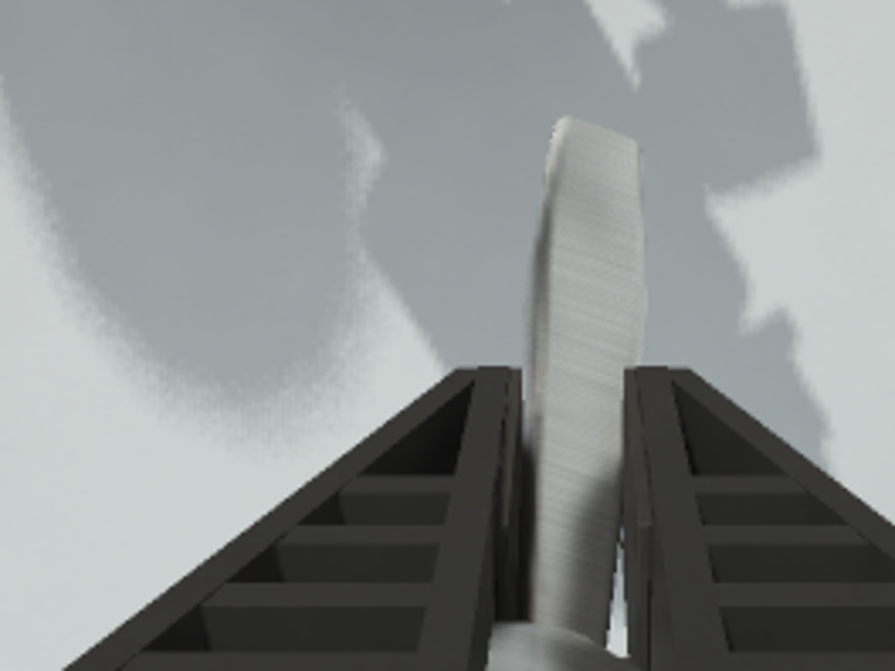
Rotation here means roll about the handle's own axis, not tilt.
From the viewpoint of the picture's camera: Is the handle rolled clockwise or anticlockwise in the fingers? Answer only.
Clockwise
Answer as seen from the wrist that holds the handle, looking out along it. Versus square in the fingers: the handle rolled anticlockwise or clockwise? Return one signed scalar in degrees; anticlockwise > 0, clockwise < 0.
-20
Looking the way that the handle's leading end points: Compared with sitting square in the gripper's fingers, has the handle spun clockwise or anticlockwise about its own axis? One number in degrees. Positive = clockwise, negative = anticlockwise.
20
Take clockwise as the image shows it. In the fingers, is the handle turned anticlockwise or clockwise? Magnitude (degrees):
20 deg clockwise
